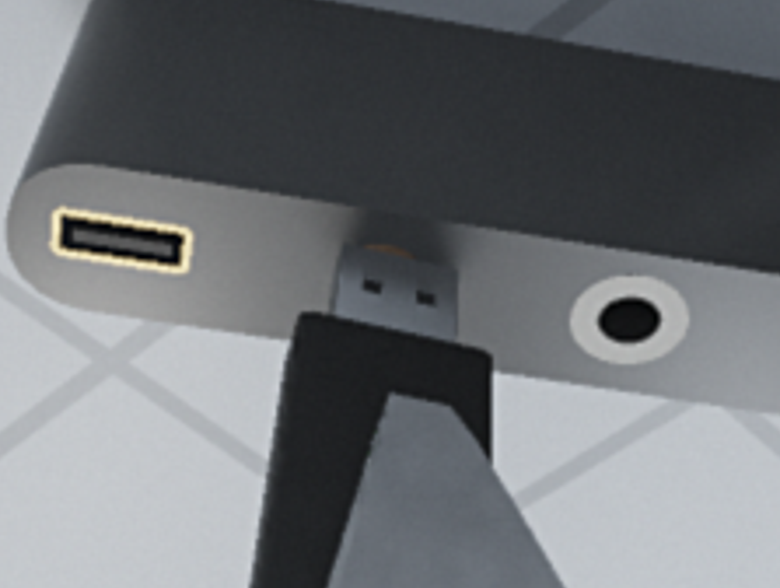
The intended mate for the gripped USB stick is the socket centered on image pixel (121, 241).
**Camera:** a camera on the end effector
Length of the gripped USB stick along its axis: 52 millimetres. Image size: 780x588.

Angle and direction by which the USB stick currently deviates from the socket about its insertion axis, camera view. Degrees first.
5° clockwise
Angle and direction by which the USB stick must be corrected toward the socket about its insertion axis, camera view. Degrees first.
5° counterclockwise
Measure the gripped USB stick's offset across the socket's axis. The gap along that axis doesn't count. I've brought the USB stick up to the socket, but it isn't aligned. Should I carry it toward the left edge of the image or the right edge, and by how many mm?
The left edge, 27.0 mm
